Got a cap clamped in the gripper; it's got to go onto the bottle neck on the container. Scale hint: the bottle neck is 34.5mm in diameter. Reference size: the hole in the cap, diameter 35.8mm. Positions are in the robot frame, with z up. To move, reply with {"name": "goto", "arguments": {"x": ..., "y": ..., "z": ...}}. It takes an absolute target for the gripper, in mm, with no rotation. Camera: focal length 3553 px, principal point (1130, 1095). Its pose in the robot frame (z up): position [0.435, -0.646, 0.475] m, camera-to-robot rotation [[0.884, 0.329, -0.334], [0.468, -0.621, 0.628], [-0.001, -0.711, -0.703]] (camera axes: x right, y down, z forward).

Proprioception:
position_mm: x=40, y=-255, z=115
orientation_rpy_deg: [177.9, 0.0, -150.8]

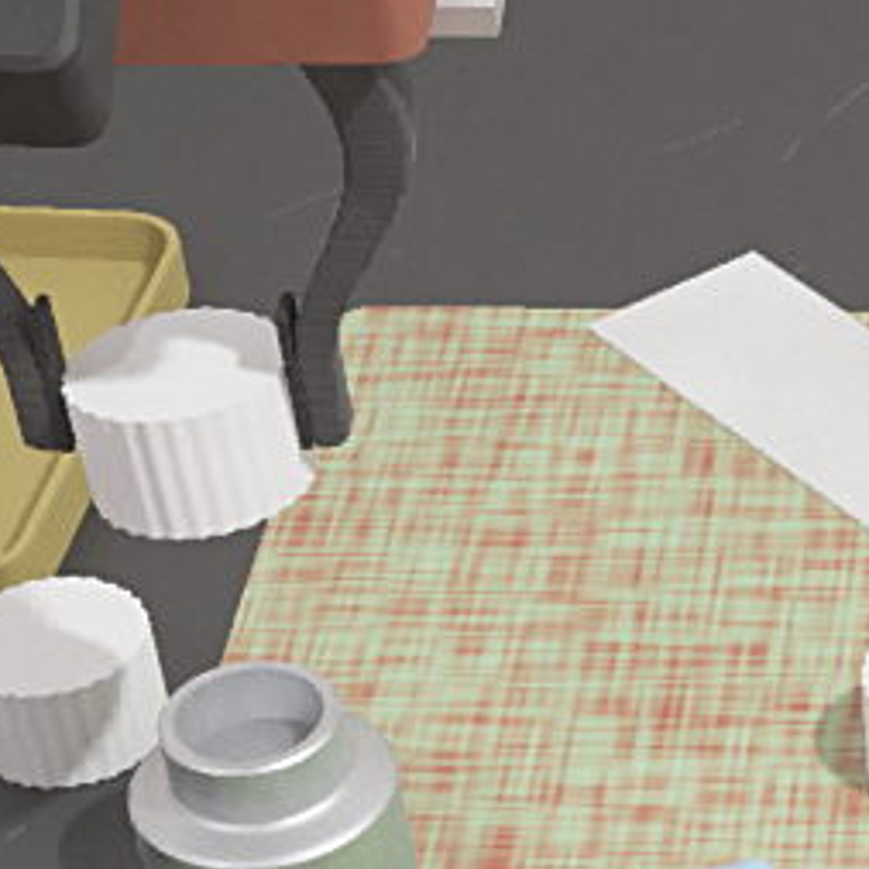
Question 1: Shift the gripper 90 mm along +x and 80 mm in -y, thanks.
{"name": "goto", "arguments": {"x": 130, "y": -335, "z": 115}}

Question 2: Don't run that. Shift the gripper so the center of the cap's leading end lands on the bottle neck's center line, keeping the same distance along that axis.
{"name": "goto", "arguments": {"x": 40, "y": -257, "z": 115}}
